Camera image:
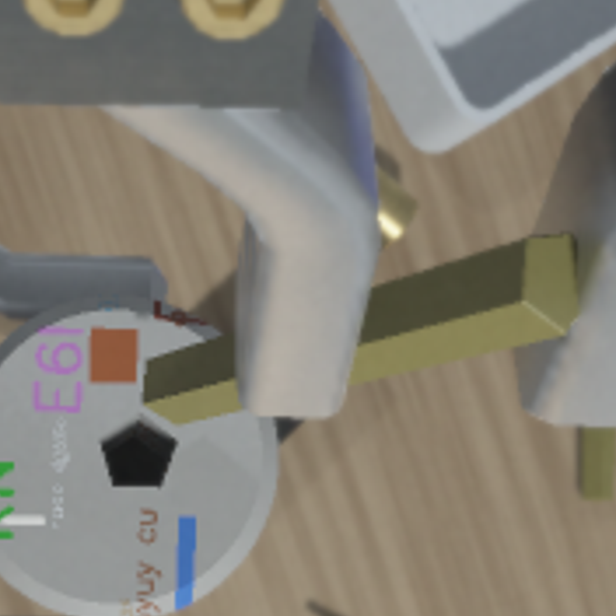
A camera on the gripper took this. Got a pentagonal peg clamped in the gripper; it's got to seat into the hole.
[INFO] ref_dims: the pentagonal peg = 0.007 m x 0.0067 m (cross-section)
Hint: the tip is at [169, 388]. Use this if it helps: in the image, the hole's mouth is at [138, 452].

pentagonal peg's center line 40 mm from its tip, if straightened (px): [199, 299]
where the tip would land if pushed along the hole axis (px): [164, 403]
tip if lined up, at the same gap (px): [141, 441]

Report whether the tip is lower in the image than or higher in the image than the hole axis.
higher

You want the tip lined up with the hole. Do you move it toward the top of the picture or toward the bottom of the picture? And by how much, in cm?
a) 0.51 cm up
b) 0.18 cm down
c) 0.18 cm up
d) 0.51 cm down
d

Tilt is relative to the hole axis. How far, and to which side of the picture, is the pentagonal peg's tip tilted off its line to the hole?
29° to the left

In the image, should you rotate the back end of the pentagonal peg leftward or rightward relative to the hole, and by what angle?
Leftward, 29°

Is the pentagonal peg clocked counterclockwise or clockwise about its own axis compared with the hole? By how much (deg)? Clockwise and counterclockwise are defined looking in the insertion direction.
clockwise, 23°

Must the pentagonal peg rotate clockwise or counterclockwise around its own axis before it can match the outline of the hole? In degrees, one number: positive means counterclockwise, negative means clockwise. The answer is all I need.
23
